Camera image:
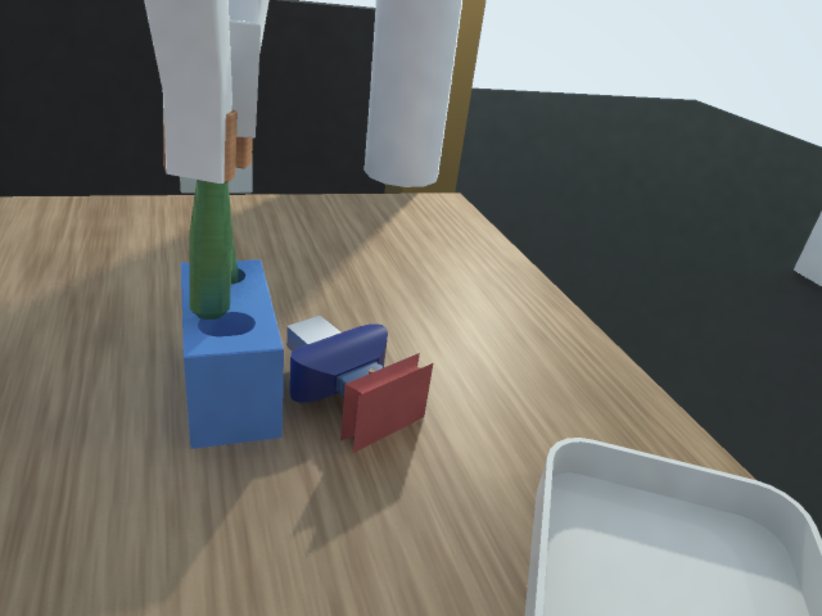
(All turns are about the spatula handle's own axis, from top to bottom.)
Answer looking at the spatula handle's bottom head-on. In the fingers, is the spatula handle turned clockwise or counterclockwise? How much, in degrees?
25° clockwise
